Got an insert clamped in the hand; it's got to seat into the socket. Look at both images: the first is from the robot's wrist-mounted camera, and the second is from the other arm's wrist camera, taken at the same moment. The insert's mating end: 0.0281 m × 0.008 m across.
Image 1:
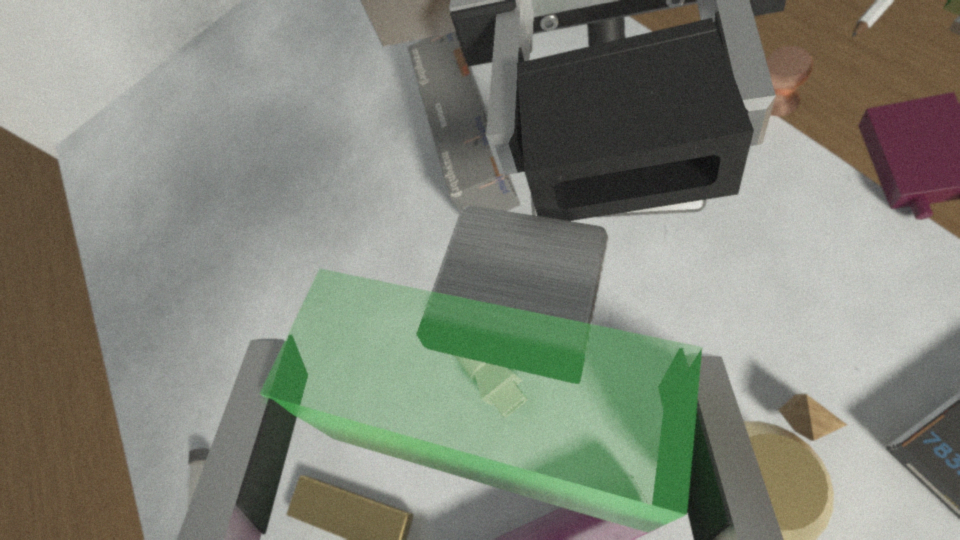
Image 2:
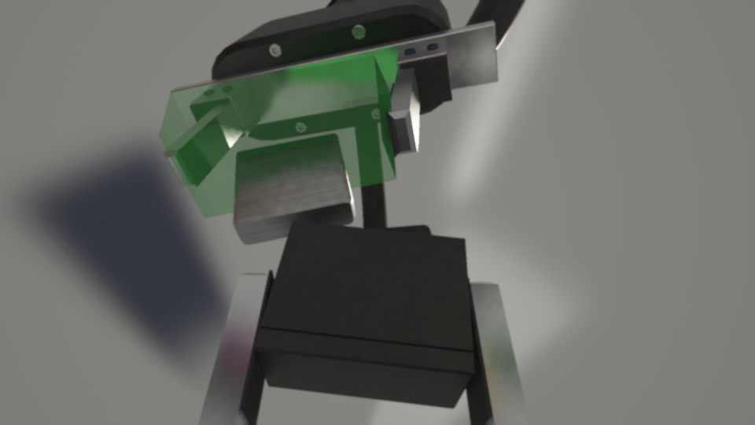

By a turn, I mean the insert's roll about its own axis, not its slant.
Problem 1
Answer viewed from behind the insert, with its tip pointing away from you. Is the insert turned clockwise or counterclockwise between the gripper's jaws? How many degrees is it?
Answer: 9° counterclockwise

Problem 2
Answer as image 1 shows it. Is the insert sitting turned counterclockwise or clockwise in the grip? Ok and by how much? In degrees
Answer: 9° counterclockwise

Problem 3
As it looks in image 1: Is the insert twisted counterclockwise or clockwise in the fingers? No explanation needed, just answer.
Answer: Counterclockwise

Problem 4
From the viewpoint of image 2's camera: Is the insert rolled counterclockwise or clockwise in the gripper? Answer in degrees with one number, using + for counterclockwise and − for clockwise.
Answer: -9

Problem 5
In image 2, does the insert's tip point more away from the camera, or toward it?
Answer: Toward
